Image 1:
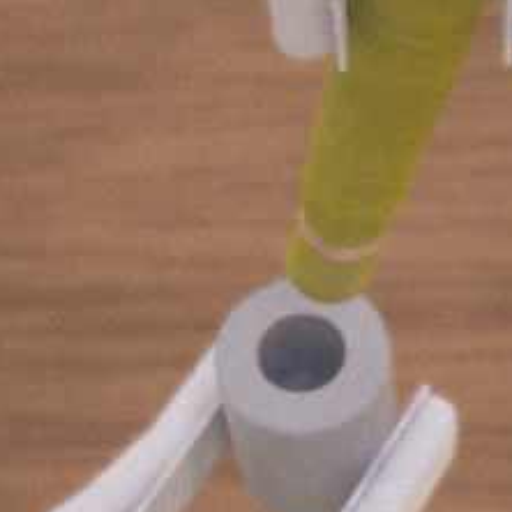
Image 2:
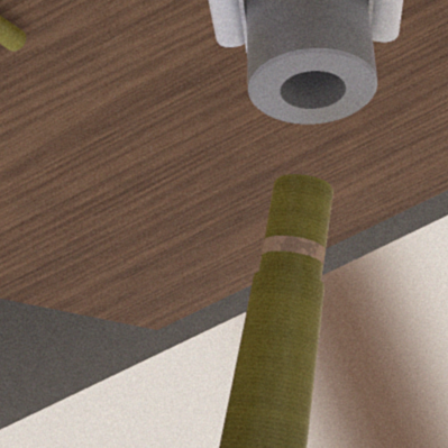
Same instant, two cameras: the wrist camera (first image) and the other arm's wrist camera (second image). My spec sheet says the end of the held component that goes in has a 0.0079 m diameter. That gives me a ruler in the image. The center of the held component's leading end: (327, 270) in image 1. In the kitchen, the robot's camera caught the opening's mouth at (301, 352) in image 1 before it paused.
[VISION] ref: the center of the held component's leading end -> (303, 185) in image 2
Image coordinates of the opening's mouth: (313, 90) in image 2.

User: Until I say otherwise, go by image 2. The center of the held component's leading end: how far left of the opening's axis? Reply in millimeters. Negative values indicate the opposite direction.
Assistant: 2.1
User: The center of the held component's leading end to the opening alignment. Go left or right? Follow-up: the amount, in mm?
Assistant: Right, 2.1 mm
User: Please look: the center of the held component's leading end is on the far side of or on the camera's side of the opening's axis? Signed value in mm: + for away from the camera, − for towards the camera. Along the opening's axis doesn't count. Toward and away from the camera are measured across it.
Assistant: 3.4
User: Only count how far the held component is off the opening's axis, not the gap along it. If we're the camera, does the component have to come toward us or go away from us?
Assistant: toward us
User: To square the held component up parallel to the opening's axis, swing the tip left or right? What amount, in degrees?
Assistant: Left, 12°
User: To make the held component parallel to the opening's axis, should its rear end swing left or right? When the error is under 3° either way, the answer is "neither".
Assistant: Right
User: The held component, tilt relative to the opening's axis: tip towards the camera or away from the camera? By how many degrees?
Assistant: Towards, 7°
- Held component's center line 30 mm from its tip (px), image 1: (388, 79)
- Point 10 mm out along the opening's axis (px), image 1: (292, 303)
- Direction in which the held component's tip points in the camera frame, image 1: [-0.23, 0.53, 0.82]
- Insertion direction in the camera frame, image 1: [0.00, 0.53, 0.85]
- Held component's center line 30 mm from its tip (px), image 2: (266, 425)
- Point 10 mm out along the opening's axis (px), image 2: (317, 153)
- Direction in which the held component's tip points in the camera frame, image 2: [0.14, -0.89, 0.43]
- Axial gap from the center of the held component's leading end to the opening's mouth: 12.6 mm
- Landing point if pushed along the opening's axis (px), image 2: (299, 105)
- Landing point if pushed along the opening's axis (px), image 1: (336, 334)
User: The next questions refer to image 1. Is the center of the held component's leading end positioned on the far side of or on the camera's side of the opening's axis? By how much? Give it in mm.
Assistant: Far side, 1.4 mm
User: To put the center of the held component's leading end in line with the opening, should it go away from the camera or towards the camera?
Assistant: Towards
